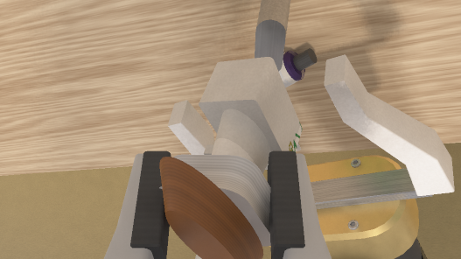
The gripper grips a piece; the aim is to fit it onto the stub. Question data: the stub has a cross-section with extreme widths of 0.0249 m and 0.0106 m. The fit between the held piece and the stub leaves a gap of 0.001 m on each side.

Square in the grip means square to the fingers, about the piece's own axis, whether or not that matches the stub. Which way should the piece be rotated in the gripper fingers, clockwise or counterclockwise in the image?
Clockwise
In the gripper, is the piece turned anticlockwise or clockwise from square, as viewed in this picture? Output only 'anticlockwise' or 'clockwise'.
anticlockwise
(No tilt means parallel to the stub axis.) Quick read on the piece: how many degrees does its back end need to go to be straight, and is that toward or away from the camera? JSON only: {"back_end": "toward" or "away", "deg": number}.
{"back_end": "toward", "deg": 3.2}
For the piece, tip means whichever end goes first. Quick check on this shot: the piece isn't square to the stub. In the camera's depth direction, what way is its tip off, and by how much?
Toward the camera, 3.2°
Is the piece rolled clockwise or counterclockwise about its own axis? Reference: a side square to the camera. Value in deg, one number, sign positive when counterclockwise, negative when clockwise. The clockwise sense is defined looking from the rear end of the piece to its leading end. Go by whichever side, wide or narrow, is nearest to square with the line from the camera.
34.1
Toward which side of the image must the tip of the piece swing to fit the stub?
Left
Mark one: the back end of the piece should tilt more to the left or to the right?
right
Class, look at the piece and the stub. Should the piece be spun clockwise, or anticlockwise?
clockwise
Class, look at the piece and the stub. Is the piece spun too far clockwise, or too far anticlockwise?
anticlockwise
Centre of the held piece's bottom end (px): (261, 97)
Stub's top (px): (269, 48)
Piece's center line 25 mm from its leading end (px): (239, 157)
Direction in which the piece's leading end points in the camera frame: [0.30, -0.83, 0.46]
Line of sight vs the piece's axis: 50.5°
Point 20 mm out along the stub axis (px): (263, 88)
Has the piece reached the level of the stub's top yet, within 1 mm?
No
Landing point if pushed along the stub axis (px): (269, 48)
